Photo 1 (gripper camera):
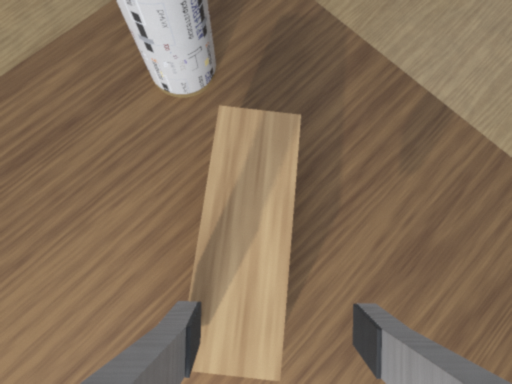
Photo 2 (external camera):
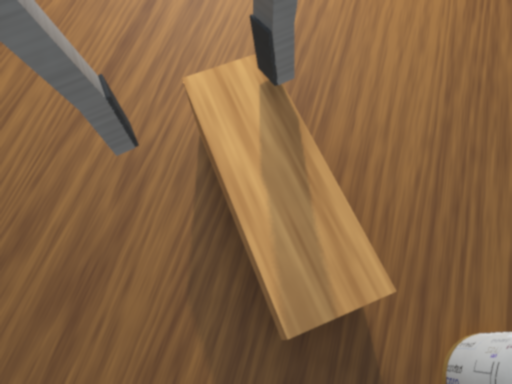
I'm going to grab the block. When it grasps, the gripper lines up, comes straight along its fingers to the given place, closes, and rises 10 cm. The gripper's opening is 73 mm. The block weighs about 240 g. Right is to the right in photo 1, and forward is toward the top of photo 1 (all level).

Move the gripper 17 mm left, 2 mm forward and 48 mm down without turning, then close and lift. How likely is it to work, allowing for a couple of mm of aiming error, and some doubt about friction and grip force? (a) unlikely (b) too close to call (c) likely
c
